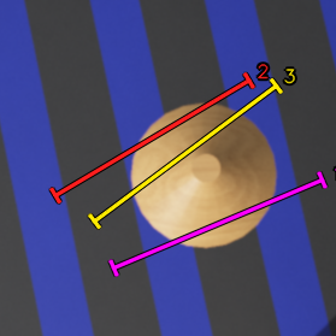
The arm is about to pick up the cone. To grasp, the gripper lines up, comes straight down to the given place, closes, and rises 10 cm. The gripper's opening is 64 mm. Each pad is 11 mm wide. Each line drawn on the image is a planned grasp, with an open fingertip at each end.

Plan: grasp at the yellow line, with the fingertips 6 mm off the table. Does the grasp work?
No.
